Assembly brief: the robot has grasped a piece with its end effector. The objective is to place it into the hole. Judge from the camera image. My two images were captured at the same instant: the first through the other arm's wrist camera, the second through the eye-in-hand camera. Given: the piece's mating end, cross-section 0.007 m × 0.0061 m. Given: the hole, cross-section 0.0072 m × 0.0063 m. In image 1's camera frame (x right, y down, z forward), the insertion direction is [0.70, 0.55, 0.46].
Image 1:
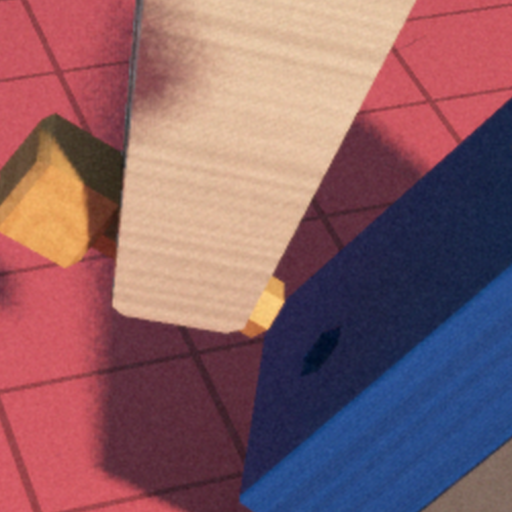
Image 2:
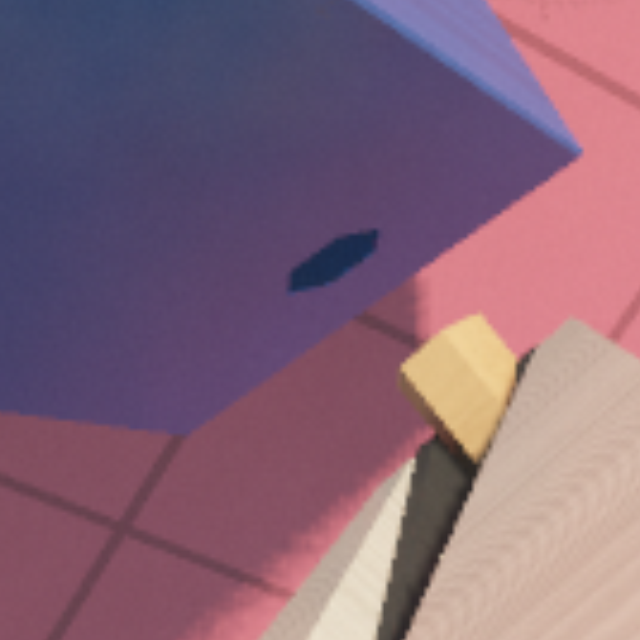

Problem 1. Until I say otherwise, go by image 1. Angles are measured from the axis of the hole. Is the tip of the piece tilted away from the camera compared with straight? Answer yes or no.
yes

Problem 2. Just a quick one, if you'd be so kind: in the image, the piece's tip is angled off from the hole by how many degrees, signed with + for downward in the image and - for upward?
-6°

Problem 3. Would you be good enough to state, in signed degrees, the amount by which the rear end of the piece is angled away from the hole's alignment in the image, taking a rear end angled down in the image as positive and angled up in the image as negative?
+6°

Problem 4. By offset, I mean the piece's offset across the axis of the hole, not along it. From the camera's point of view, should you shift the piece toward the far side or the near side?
The far side

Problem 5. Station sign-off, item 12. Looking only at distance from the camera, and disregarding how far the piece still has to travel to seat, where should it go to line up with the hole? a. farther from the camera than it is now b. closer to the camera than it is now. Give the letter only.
a

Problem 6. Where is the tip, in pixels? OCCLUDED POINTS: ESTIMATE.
(267, 310)

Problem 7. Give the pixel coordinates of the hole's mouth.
(320, 351)

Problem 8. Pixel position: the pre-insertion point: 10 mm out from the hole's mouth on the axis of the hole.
(252, 300)

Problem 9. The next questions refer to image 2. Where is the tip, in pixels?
(437, 349)

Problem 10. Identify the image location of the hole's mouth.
(333, 261)

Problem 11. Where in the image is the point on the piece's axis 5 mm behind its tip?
(487, 411)

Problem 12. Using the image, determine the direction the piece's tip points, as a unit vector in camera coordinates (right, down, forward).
[-0.63, -0.77, 0.08]

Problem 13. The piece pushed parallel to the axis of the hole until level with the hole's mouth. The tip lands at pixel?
(361, 227)

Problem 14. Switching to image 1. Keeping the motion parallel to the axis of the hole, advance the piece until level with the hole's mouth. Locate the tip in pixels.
(330, 357)

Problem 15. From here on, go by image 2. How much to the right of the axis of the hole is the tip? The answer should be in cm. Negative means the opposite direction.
0.26

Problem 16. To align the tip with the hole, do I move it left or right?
left
